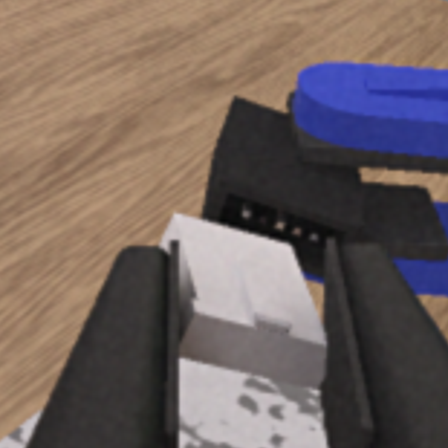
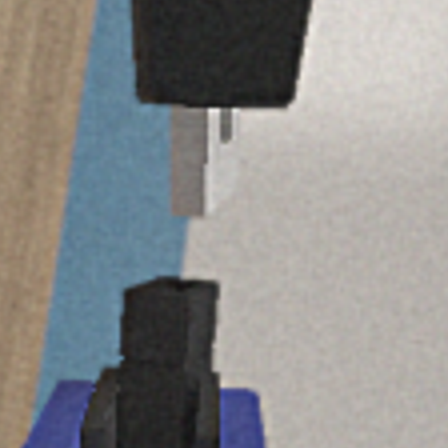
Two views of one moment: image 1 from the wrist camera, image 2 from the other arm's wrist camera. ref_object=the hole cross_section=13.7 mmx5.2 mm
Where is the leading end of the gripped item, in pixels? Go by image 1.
[224, 245]
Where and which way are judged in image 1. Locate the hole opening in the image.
[279, 232]
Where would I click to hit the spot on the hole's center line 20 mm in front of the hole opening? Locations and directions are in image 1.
[272, 332]
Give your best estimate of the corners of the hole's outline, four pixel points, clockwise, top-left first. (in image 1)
[228, 192], [347, 232], [329, 271], [212, 232]
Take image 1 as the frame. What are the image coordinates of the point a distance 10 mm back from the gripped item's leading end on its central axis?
[242, 303]
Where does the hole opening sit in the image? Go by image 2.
[174, 283]
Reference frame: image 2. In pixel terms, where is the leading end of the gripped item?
[204, 202]
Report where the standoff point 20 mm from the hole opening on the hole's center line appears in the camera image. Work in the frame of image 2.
[186, 112]
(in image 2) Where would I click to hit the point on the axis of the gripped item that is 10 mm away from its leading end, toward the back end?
[206, 121]
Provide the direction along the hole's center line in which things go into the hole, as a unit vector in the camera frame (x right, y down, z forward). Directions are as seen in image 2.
[-0.06, 0.98, 0.20]
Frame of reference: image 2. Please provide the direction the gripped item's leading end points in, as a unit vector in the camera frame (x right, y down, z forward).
[0.00, 0.90, 0.44]
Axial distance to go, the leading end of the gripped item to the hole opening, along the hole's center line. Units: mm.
9.6 mm
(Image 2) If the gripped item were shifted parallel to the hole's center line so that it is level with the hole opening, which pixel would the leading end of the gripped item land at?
[198, 280]
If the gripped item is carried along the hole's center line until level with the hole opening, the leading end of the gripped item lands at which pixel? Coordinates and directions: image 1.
[230, 202]
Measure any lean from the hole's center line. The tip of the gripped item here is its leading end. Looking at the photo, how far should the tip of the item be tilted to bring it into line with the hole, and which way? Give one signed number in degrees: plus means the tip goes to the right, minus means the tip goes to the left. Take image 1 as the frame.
14°
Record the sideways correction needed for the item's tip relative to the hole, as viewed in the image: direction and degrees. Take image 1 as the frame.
Right, 14°
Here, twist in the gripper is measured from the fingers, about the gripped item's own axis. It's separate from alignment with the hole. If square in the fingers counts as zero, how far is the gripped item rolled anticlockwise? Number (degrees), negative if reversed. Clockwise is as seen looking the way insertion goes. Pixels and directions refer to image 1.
-23
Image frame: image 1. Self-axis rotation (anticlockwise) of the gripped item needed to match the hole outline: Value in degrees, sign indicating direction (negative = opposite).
5
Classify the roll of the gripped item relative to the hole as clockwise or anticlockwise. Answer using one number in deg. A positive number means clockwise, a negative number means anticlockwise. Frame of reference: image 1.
5
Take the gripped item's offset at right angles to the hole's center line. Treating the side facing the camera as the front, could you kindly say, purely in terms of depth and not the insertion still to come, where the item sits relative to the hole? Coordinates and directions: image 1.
In front of it
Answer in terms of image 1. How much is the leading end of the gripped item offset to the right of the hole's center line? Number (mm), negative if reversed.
-5.7
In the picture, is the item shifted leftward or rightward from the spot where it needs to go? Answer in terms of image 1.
It's shifted leftward.
